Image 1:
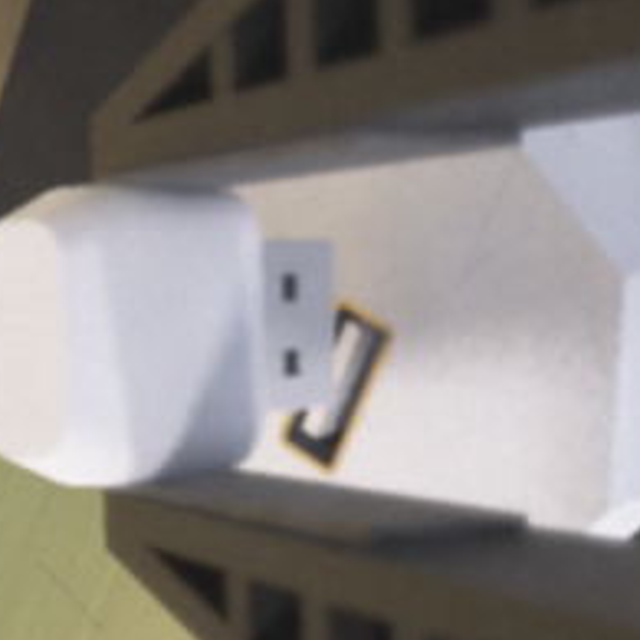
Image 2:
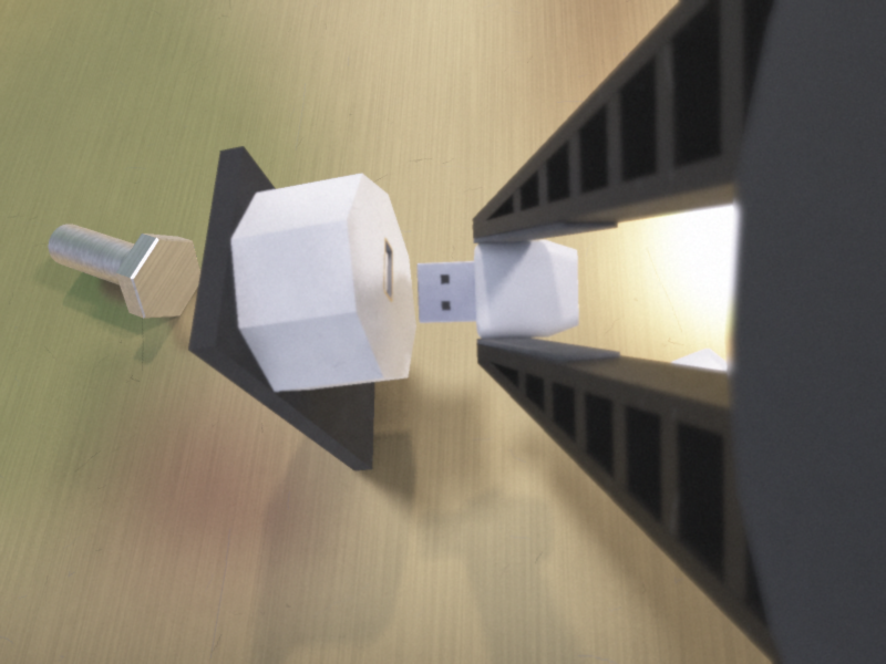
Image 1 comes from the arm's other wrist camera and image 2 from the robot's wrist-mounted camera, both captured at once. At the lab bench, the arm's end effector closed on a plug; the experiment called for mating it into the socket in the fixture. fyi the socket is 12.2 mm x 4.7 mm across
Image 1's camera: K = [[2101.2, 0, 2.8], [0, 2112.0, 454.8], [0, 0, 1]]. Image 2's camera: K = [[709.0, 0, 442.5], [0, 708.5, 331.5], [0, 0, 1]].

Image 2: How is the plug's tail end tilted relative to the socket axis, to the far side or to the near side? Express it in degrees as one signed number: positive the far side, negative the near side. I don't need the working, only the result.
+1

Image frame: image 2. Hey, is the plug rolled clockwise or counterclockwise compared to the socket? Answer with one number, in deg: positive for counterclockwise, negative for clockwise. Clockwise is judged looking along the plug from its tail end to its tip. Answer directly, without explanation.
+31

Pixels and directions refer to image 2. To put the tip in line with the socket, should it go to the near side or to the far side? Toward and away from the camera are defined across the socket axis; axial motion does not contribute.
far side

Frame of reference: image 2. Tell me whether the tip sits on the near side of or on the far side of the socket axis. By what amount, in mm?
2.8 mm to the near side

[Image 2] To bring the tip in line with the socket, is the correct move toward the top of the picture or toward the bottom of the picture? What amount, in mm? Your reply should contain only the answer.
5.8 mm up

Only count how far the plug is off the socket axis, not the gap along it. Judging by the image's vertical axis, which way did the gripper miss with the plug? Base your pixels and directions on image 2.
Down
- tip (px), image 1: (310, 323)
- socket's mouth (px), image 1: (335, 387)
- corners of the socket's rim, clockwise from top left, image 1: (340, 302), (389, 333), (330, 470), (283, 438)
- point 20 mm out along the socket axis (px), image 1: (180, 434)
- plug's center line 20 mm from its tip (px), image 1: (137, 333)
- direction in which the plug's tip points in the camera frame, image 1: [0.68, -0.08, 0.73]
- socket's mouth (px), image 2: (388, 269)
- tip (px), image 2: (420, 293)
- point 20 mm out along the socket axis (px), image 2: (482, 255)
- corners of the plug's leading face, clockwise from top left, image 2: (416, 263), (421, 263), (423, 321), (418, 323)
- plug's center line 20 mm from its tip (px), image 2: (518, 289)
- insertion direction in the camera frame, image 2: [-0.97, 0.13, 0.22]
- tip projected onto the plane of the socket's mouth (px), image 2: (388, 297)
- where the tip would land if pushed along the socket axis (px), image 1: (358, 310)

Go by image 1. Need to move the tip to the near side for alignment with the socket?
no

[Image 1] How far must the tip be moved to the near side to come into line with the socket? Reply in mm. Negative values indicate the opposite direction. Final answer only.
-3.9
